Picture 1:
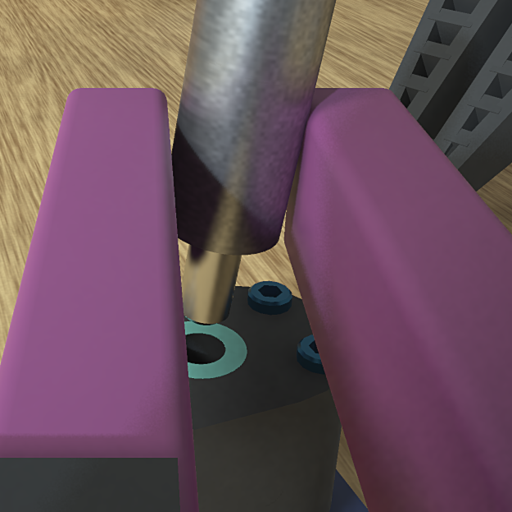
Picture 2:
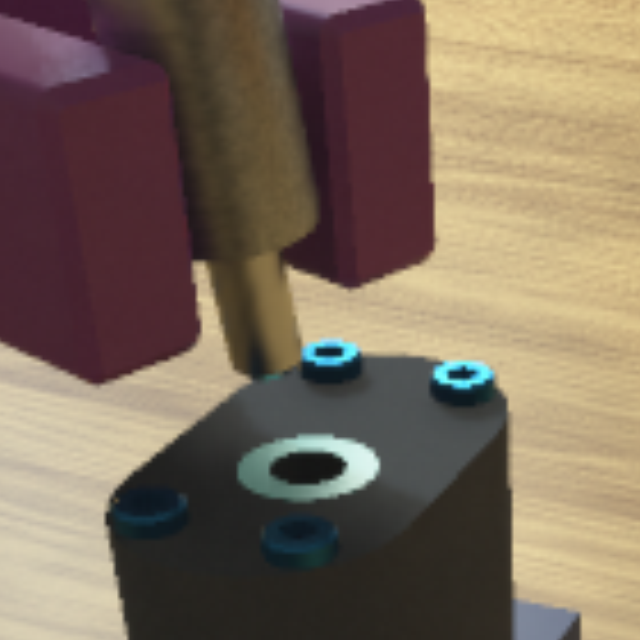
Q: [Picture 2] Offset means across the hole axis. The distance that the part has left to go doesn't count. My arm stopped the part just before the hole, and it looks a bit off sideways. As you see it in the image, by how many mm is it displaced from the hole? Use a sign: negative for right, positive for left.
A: +2.0 mm
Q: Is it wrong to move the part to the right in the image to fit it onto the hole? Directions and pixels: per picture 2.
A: No
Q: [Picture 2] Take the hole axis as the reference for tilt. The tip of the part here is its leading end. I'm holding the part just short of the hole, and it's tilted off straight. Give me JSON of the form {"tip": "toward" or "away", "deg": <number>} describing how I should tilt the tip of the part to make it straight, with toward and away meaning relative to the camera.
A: {"tip": "toward", "deg": 5}
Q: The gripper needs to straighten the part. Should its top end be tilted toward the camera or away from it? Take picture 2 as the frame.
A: away
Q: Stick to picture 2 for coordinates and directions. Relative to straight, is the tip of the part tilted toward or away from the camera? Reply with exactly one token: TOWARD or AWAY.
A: AWAY
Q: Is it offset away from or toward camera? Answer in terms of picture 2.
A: Away
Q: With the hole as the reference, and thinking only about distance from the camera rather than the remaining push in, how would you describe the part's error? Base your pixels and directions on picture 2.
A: Further from the camera than the target
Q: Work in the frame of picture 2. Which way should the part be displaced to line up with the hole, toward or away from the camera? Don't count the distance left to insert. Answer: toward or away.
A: toward
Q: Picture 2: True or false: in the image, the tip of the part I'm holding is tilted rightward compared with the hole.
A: True
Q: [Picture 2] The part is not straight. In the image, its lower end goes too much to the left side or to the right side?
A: right
